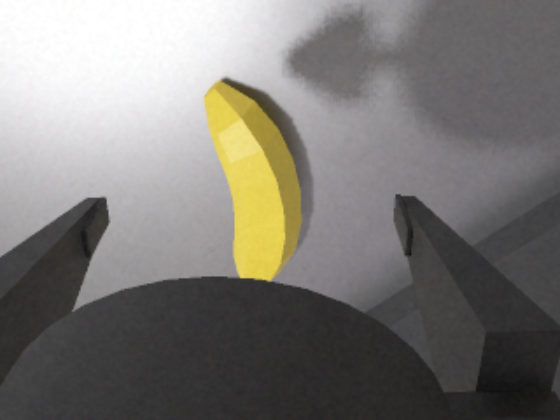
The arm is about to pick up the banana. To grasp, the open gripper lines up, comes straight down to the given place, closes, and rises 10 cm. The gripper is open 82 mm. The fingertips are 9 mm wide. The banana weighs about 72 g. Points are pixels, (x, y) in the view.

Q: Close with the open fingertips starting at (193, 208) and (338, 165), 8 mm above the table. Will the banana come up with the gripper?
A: Yes
